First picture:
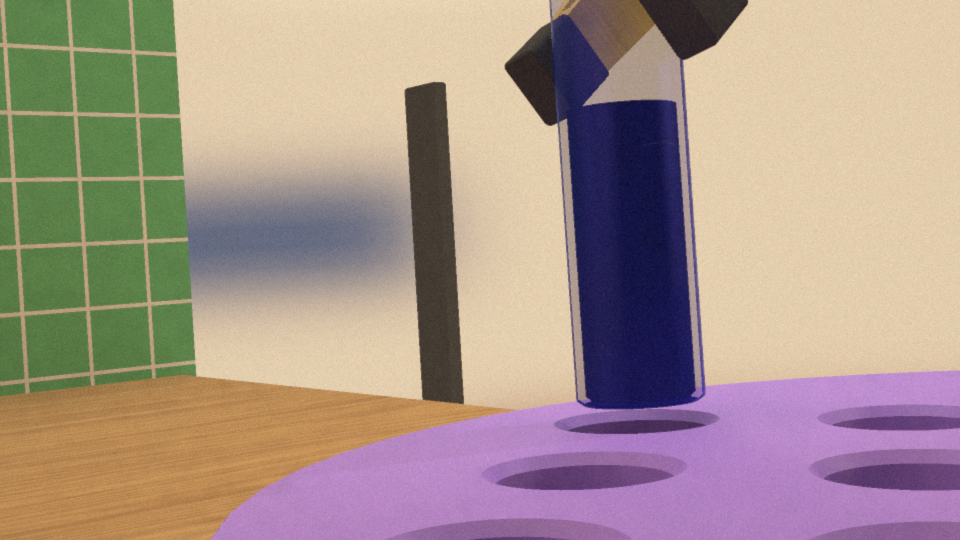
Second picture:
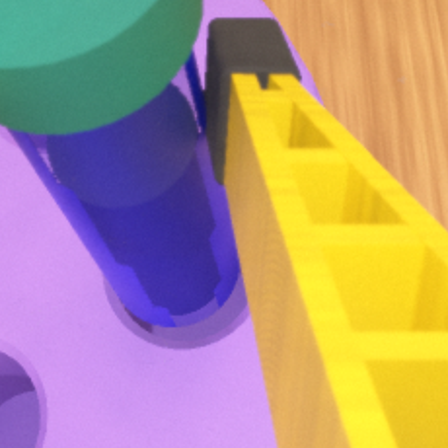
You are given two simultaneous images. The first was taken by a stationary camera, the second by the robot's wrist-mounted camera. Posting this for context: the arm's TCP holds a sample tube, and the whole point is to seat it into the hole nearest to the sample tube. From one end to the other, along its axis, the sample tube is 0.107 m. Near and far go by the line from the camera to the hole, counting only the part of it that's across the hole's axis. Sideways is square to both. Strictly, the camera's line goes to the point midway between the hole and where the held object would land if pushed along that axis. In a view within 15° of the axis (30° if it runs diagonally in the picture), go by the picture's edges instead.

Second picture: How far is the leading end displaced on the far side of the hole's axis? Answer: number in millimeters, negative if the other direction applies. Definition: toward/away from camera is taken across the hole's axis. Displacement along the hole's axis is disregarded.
-0.1

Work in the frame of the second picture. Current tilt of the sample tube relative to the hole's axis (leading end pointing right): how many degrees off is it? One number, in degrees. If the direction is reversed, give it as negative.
-1.0

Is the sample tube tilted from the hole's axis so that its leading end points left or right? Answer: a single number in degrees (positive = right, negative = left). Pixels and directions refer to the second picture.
-1.0

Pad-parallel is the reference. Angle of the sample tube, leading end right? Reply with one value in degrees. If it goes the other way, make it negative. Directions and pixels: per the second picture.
11.6

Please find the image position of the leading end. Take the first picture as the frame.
[640, 401]

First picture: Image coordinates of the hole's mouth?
[635, 420]

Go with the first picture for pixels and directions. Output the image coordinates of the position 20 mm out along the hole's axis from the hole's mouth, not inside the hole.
[630, 321]

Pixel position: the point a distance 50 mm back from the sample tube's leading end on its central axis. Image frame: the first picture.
[624, 153]

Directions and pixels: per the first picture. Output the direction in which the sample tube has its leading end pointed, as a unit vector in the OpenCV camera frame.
[0.07, 1.00, 0.00]

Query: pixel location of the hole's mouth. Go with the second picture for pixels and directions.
[183, 264]

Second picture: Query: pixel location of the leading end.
[174, 262]

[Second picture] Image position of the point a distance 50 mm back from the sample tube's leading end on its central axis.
[131, 160]

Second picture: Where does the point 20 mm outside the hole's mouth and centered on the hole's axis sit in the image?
[167, 230]

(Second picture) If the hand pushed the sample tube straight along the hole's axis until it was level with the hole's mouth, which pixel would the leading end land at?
[177, 268]

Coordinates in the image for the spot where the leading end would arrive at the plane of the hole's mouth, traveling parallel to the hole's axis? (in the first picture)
[642, 420]
